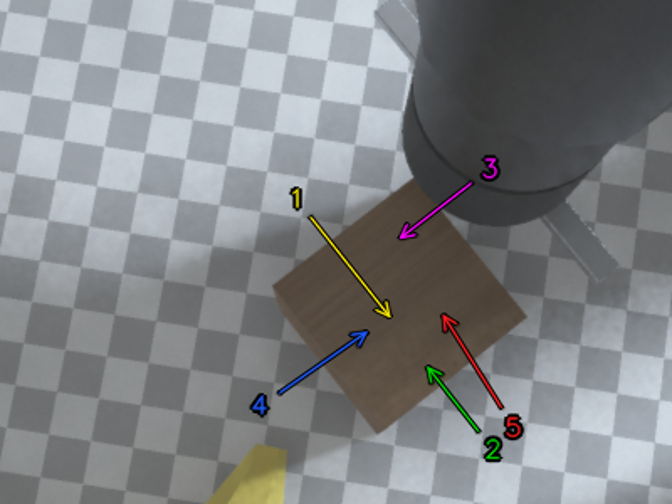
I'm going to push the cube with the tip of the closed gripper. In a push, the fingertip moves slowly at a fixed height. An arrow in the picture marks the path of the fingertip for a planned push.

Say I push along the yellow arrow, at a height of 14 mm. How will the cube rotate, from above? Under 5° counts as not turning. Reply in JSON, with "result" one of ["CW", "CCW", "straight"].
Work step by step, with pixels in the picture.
The push goes from (310, 217) to (389, 316).
In the picture, it goes mostly down.
The center of mass is at (394, 312). Projected to the push's height, it's at (392, 318).
The push's line passes through the center of mass.
Pushing down, through the center of mass, slides it with almost no turn.
Answer: {"result": "straight"}
